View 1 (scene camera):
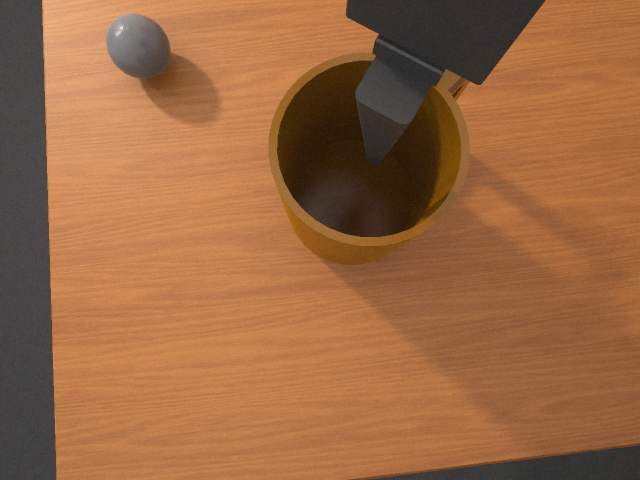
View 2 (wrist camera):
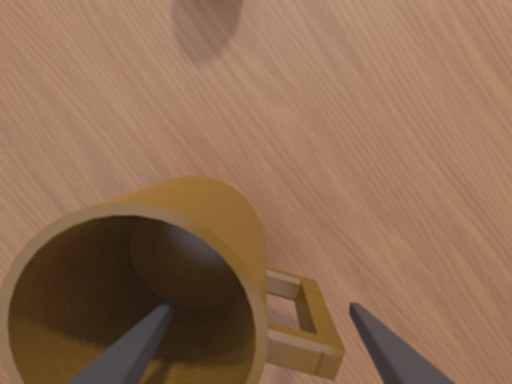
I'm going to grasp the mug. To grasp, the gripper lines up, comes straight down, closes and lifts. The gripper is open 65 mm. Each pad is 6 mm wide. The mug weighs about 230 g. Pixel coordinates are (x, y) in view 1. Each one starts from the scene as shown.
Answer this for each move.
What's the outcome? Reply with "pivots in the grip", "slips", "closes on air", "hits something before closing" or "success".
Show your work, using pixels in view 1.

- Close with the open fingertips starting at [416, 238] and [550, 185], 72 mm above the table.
Way in: a finger hits the mug at [422, 231].
Answer: hits something before closing

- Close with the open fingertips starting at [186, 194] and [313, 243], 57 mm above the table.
Way in: a finger hits the mug at [318, 231].
Answer: hits something before closing
